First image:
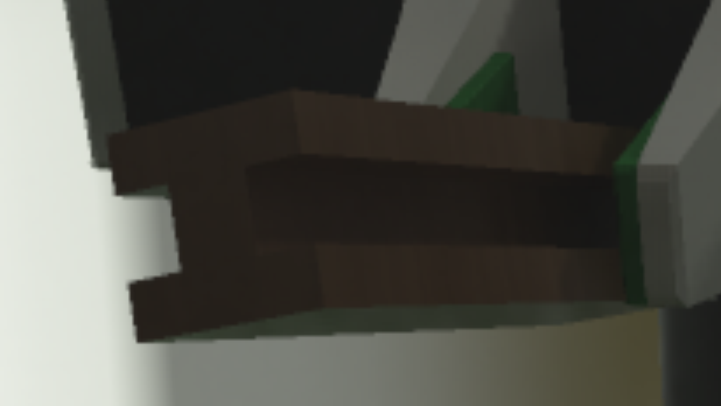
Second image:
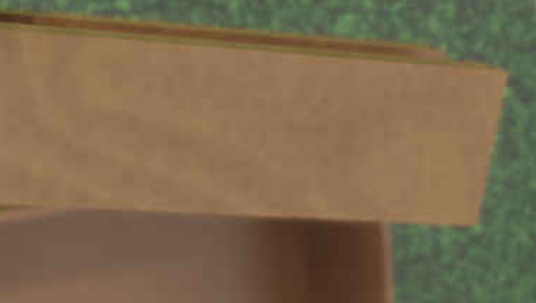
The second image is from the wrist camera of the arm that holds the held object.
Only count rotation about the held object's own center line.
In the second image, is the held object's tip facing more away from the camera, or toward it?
Away
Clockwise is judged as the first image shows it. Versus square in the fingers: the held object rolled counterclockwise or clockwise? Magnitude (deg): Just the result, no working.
13° counterclockwise
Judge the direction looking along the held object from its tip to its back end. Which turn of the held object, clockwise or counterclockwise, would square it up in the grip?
Clockwise
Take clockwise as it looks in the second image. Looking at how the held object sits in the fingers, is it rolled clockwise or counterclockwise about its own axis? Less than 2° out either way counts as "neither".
Clockwise
